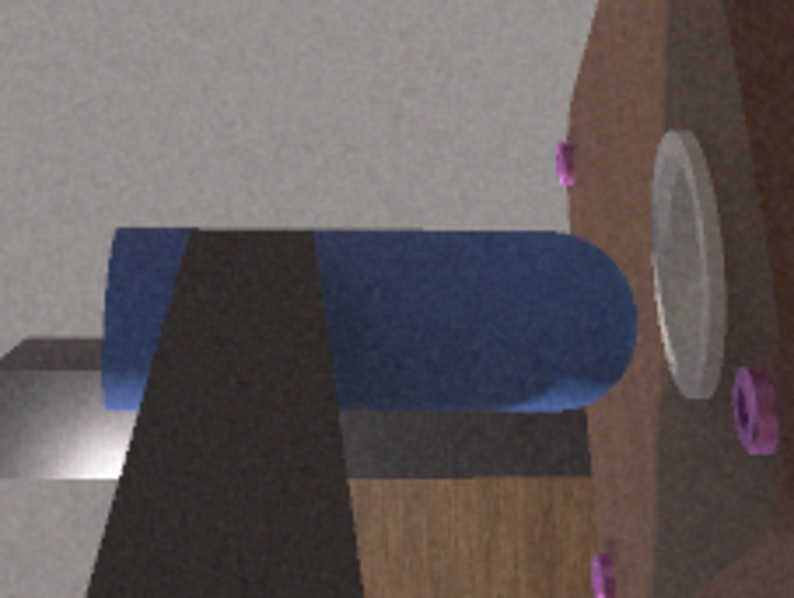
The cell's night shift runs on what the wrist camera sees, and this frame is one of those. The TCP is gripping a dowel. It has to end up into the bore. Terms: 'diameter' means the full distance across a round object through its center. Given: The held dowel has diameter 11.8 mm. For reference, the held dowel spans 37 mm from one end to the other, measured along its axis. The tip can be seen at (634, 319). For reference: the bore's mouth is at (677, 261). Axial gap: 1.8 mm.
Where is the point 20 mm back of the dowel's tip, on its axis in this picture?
(351, 318)

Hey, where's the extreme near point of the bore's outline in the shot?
(697, 259)

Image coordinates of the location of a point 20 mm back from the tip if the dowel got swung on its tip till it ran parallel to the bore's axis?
(351, 320)

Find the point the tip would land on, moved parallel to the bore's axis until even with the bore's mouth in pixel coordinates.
(659, 319)

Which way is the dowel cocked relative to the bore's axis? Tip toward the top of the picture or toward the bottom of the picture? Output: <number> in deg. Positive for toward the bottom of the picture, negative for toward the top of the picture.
0

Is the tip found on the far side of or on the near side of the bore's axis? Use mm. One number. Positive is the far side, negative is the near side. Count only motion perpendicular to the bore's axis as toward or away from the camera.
7

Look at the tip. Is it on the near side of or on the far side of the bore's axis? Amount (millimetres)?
7 mm to the far side

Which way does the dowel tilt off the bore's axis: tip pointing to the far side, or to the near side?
far side

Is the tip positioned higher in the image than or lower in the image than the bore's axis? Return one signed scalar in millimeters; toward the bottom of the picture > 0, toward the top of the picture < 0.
4
